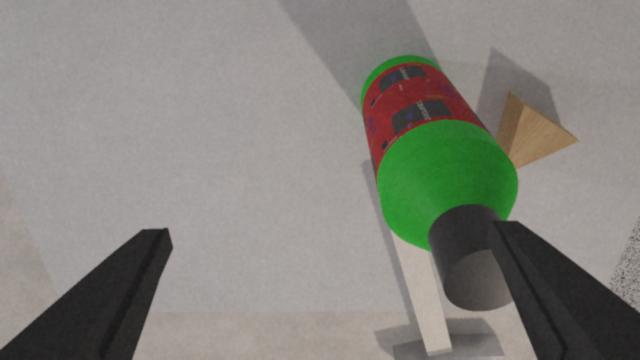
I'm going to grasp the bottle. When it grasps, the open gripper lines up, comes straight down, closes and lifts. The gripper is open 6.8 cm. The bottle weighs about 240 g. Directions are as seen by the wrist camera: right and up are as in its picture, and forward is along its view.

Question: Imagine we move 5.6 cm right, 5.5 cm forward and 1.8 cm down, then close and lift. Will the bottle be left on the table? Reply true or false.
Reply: false

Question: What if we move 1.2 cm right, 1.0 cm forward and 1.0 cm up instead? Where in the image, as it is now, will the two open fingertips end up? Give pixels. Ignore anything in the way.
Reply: (235, 188) and (522, 181)
